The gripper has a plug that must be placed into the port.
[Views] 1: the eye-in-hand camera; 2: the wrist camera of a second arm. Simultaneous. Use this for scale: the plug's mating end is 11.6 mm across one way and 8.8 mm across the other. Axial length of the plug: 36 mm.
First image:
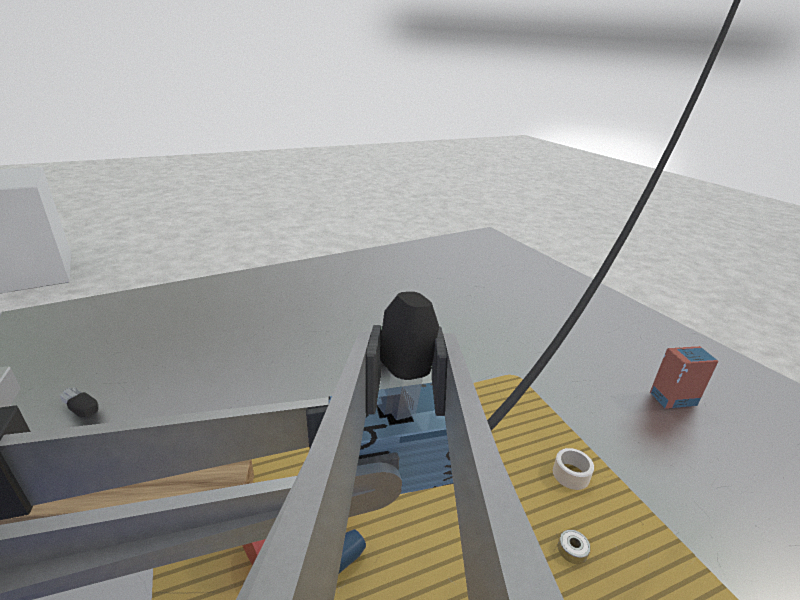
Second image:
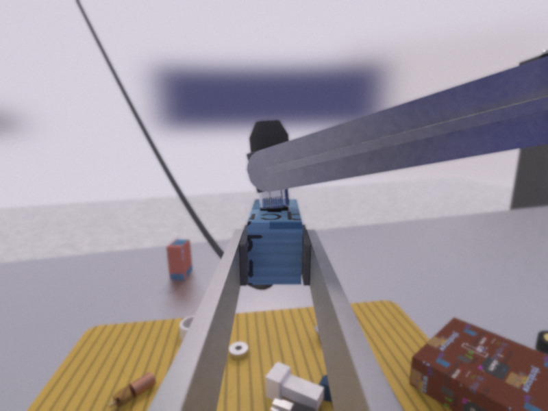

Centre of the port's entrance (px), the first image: (396, 408)
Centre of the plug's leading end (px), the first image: (396, 406)
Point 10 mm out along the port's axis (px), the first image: (398, 383)
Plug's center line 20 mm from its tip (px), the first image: (406, 349)
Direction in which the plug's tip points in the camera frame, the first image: [-0.14, 0.90, 0.40]
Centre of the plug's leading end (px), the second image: (274, 206)
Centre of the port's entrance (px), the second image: (274, 208)
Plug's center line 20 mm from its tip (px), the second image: (270, 160)
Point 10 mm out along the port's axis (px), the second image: (274, 186)
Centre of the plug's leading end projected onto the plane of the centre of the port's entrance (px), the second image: (274, 208)
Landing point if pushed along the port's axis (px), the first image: (396, 408)
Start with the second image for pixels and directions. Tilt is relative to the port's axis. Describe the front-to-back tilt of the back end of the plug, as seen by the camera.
Leaning away from the camera
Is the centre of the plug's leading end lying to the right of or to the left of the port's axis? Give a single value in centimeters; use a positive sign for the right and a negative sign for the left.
0.0
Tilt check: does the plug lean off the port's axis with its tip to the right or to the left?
Right
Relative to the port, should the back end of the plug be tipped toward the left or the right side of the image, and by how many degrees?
Toward the right side, 5 degrees
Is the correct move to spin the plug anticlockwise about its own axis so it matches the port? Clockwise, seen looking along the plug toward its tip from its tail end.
No
